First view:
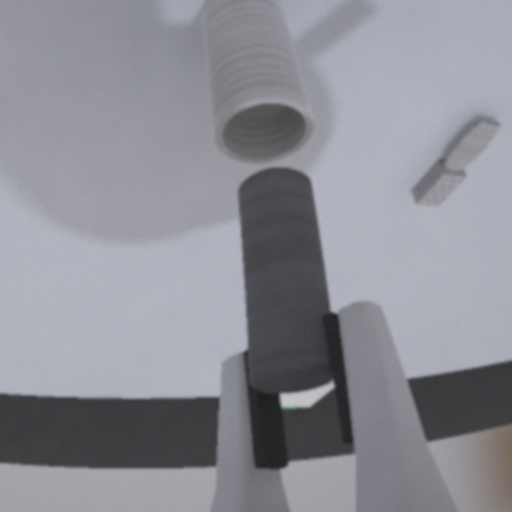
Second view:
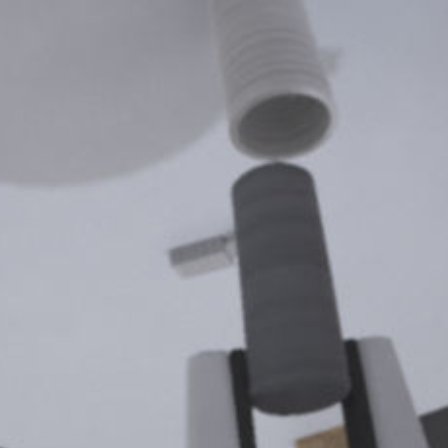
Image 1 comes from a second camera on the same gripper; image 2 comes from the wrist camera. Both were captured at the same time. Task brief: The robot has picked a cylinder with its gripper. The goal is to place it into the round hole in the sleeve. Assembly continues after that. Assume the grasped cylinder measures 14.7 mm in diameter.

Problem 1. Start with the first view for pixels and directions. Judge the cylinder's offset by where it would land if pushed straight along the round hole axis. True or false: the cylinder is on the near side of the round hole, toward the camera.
False
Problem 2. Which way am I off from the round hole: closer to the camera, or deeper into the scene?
Deeper into the scene.
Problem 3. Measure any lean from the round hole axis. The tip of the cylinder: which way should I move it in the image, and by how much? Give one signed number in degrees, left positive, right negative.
2°
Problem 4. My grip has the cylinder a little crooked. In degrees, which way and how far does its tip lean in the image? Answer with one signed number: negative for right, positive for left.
-2°
